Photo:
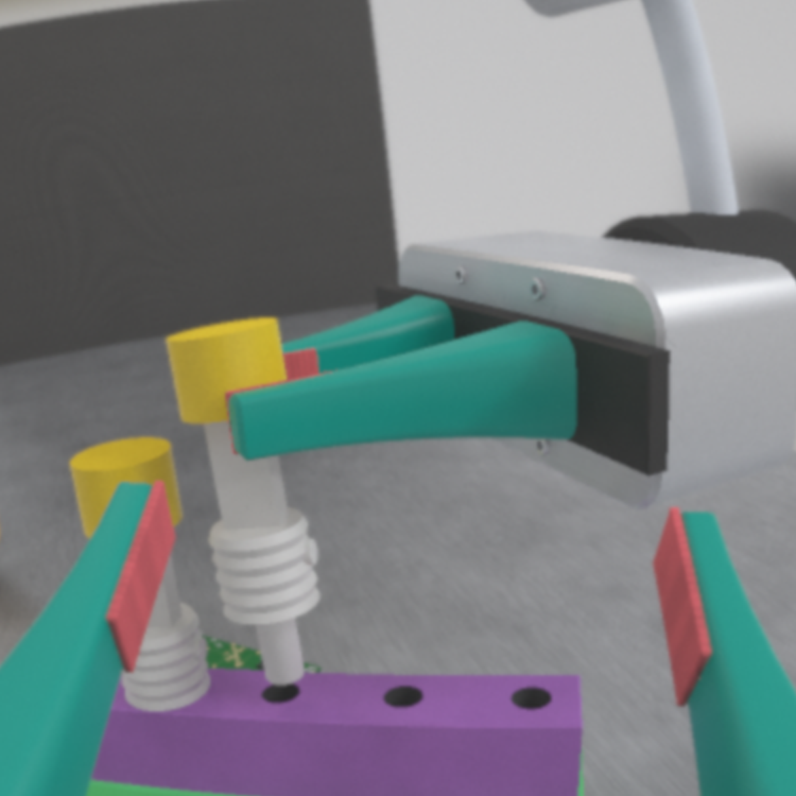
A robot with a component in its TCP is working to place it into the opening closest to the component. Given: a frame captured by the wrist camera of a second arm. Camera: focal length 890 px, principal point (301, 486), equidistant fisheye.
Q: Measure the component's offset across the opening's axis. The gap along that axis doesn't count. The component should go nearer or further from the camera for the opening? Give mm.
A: Further, 4.5 mm.
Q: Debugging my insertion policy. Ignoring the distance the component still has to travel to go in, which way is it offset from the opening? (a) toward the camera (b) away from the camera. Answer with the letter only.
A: a
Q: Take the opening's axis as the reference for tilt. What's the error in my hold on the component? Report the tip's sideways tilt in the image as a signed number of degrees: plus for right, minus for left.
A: 2°
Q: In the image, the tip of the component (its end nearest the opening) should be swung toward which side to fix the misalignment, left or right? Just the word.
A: left
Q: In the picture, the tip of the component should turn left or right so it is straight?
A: left
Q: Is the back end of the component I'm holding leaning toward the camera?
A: No.
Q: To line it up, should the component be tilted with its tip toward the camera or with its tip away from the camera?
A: Tilt it 3° with its tip away from the camera.
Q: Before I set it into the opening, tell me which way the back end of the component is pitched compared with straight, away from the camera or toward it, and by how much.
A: Away from the camera by 3°
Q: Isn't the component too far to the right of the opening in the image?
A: Yes
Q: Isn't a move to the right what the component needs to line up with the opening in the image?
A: No
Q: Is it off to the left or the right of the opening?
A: right
